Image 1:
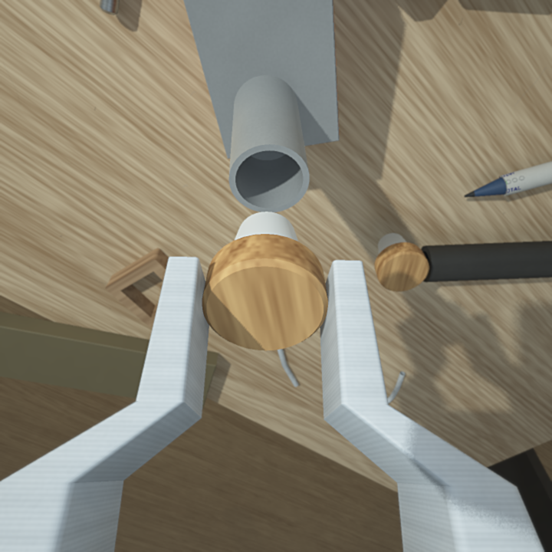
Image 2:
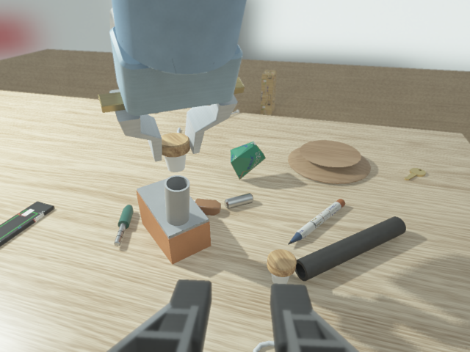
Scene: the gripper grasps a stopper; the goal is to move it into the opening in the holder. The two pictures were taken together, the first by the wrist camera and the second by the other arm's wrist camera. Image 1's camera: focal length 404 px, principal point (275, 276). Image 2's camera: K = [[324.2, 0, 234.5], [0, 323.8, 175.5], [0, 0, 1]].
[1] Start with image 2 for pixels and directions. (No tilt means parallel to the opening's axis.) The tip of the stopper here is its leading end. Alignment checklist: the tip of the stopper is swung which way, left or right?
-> right
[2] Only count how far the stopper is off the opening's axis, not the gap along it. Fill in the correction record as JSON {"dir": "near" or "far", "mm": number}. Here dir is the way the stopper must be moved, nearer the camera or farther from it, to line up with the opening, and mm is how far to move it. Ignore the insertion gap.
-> {"dir": "far", "mm": 3}
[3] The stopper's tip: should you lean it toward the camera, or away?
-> away
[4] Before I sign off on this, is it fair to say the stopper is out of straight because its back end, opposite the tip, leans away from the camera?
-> Yes
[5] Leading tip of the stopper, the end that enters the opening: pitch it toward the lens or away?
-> Away
